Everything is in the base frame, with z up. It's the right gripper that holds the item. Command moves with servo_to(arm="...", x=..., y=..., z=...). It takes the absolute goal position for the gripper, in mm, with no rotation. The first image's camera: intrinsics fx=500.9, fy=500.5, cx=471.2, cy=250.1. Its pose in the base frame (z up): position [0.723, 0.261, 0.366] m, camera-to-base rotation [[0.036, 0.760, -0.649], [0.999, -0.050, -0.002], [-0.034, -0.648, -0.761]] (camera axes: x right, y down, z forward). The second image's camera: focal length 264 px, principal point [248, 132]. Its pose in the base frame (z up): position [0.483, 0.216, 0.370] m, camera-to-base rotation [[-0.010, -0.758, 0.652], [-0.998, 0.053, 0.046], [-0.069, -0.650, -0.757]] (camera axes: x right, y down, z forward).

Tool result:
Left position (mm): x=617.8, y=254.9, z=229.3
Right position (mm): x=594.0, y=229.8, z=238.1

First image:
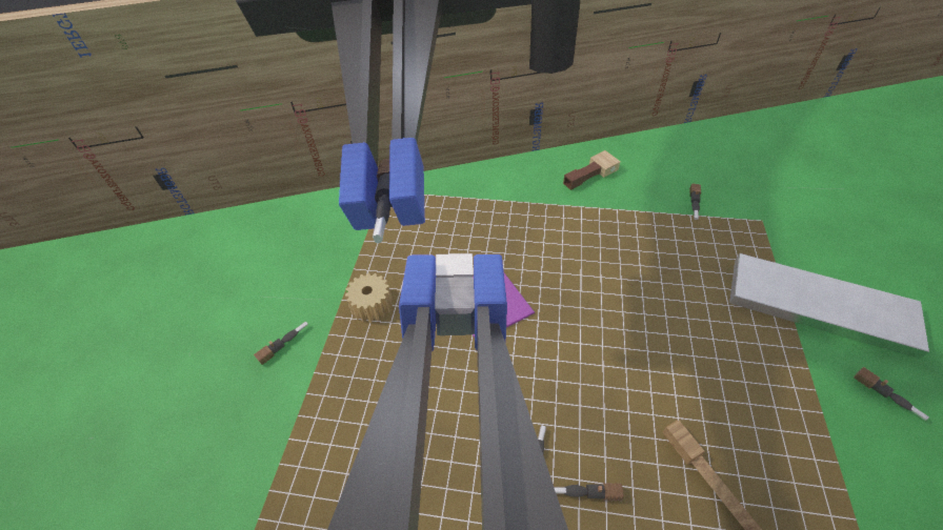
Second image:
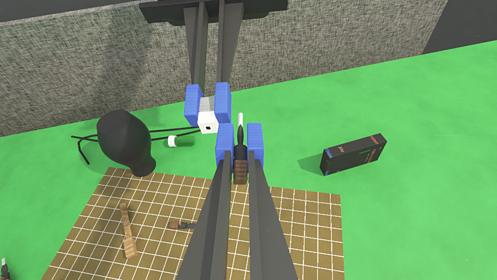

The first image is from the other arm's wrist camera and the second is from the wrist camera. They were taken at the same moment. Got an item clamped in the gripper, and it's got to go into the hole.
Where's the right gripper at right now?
x=594.0, y=229.8, z=238.1
